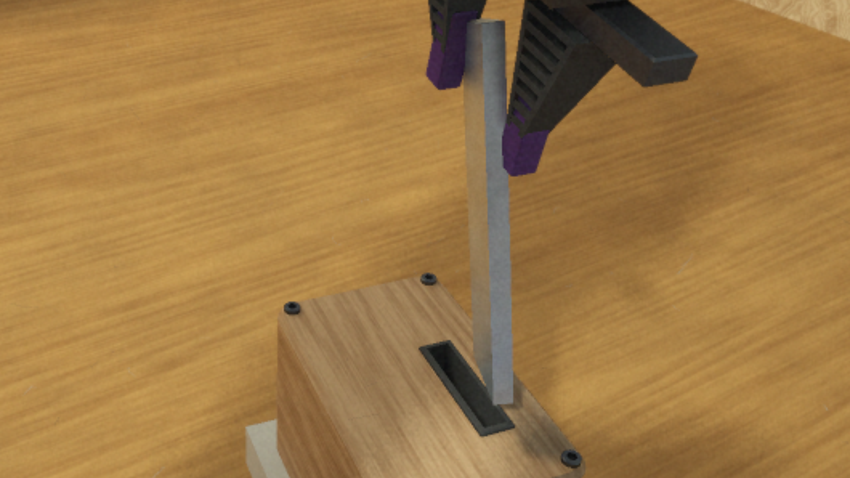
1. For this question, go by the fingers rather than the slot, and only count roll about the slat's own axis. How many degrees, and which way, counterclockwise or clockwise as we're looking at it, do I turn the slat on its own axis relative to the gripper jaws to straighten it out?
21 degrees counterclockwise
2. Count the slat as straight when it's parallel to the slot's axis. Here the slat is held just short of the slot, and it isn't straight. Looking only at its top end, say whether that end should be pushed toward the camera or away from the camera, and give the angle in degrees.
Toward the camera, 17°
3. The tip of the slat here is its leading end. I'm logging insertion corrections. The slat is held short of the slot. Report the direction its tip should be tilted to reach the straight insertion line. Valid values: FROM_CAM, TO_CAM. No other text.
FROM_CAM
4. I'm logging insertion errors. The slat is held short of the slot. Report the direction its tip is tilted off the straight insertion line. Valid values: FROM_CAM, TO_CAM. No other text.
TO_CAM
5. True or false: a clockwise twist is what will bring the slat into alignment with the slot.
False
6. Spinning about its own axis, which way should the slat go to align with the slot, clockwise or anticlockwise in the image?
It should go anticlockwise.
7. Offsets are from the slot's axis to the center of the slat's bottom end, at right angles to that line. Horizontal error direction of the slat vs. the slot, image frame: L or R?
R
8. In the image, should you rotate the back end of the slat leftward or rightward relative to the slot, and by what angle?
Rightward, 13°
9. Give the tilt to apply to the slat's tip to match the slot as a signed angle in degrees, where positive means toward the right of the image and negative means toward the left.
-13°
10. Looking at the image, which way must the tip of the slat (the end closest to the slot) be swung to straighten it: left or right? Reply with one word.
left
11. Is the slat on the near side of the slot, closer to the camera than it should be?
Yes
